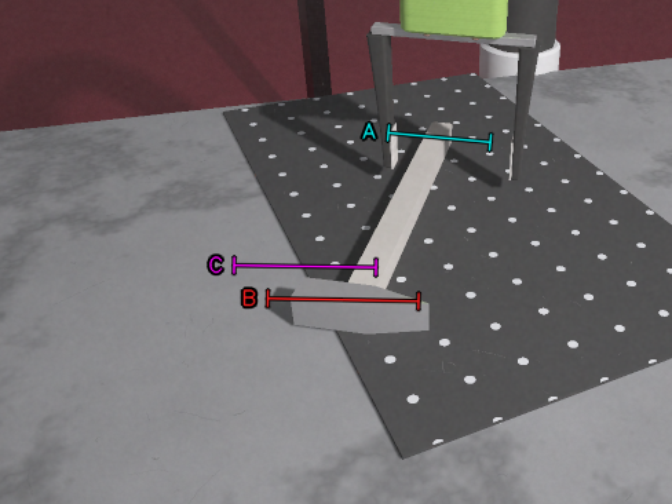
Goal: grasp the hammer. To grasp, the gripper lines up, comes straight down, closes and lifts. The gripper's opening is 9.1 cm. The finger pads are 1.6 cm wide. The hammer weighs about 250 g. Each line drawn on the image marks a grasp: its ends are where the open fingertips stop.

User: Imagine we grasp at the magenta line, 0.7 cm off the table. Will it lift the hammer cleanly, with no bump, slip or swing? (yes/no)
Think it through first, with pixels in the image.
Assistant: Open fingertips: [234, 265] and [375, 267]
Way in: a finger hits the hammer at [376, 264].
Answer: no
